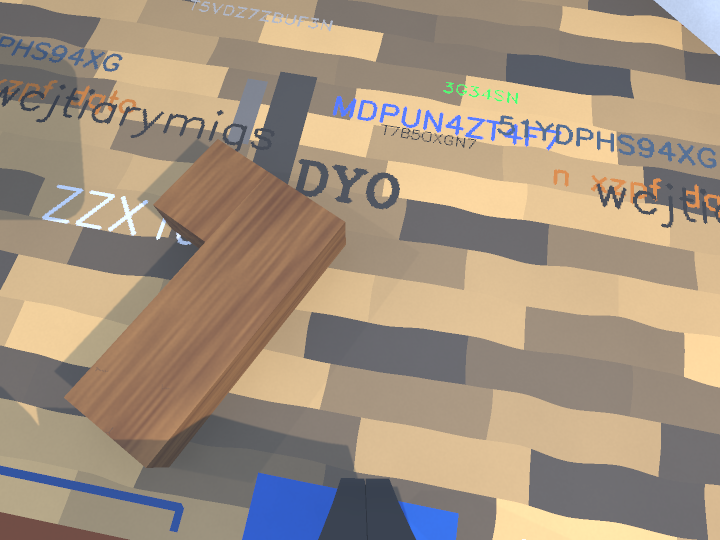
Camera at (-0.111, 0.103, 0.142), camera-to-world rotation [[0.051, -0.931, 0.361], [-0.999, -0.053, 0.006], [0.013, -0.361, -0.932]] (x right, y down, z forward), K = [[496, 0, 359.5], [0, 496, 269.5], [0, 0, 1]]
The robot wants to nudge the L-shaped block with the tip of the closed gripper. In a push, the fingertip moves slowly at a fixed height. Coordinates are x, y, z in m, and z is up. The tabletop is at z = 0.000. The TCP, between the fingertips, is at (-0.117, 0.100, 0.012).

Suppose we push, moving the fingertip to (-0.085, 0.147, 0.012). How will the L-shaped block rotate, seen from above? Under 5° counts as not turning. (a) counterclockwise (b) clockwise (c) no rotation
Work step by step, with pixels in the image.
The push goes from (364, 488) to (191, 348).
In the image, it goes mostly left.
The center of mass is at (221, 288). Projected to the push's height, it's at (217, 283).
The push's line passes below the center of mass.
Pushing left, below the center of mass, turns it clockwise.
Answer: b

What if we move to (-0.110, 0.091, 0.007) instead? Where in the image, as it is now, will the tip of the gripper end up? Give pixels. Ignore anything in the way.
(399, 459)
